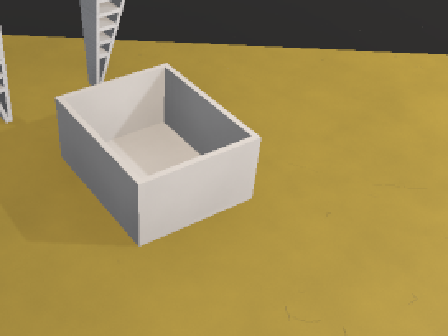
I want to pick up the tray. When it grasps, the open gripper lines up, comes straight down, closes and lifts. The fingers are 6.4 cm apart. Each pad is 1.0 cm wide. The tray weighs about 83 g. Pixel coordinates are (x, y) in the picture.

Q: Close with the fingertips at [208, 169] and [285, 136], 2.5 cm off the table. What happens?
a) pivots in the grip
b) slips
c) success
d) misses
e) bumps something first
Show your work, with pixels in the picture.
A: Way in: clear.
The fingers overlap it by 2.3 cm from their tips.
Width at the pads: 0.4 cm
Once gripped, the pads press on it head-on.
Weight: about 83 g
Center of mass: [153, 154], 5.5 cm horizontally from the middle of where it's gripped
The pads can hold that.
Answer: c
